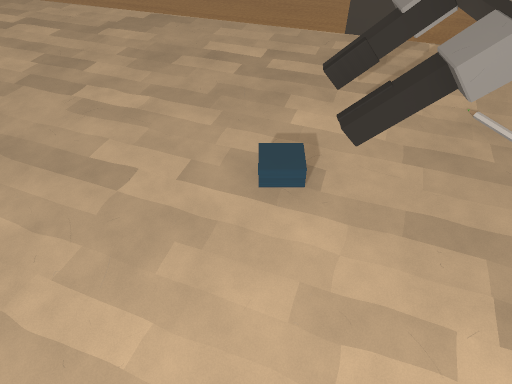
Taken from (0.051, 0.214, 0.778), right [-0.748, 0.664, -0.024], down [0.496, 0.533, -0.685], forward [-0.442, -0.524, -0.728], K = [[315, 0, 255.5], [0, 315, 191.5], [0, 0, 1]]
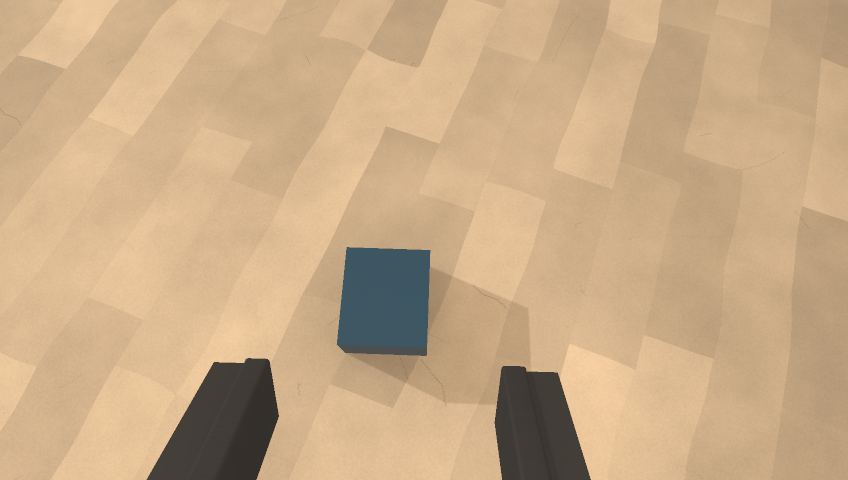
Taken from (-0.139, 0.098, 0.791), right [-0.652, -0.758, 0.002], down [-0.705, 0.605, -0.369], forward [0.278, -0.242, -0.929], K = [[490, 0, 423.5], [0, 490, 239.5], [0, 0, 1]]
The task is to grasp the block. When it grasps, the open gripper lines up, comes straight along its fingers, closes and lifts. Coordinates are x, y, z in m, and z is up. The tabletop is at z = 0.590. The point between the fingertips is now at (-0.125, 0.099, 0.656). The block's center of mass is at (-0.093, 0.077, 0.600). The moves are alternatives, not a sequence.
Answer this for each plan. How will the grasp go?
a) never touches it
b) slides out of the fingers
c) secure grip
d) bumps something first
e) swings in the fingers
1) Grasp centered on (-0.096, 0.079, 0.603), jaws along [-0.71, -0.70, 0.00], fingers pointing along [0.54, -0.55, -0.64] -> c
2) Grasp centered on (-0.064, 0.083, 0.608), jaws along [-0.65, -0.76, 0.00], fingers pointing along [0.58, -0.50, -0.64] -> d
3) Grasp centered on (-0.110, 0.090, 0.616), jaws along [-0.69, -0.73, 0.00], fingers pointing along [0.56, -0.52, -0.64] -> a
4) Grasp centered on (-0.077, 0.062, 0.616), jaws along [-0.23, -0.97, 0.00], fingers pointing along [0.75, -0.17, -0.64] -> b
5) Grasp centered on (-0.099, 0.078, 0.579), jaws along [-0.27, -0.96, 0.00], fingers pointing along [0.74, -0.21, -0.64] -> d
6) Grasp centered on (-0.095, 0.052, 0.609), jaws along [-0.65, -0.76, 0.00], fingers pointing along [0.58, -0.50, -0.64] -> d
